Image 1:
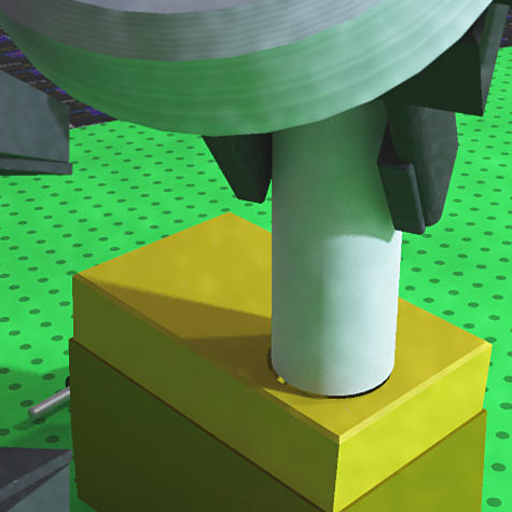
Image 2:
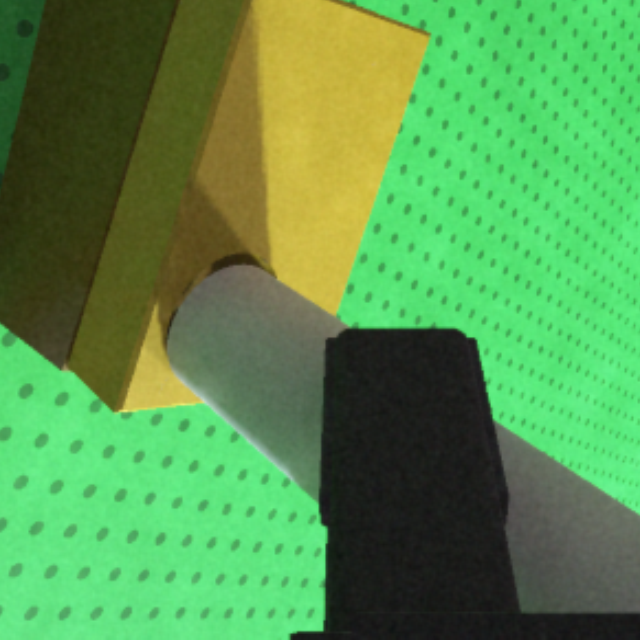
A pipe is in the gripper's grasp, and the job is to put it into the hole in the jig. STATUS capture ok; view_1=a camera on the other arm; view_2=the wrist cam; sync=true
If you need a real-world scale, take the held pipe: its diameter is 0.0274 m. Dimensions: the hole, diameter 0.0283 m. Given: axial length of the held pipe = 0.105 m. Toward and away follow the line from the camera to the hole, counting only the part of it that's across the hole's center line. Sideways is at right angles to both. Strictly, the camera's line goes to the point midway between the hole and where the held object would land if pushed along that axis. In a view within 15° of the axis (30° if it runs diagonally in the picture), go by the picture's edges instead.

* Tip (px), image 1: (332, 357)
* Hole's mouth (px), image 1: (329, 361)
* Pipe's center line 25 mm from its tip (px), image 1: (335, 261)
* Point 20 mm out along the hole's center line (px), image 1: (336, 284)
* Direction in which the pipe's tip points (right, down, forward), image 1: [-0.01, 0.89, 0.45]
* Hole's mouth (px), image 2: (225, 316)
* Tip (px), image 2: (226, 327)
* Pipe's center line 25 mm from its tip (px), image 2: (302, 385)
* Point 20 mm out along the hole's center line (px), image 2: (287, 362)
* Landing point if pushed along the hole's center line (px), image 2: (220, 323)
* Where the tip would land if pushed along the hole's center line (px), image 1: (331, 365)

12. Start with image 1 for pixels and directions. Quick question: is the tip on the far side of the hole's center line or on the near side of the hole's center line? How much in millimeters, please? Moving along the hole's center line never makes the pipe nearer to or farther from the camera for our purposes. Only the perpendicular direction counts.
Near side, 1.5 mm

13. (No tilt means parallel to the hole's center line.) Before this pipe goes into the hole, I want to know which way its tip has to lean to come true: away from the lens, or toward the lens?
Toward the lens

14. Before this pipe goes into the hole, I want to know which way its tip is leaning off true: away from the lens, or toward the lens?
Away from the lens

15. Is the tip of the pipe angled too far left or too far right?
Too far right

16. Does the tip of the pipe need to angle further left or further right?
Further left
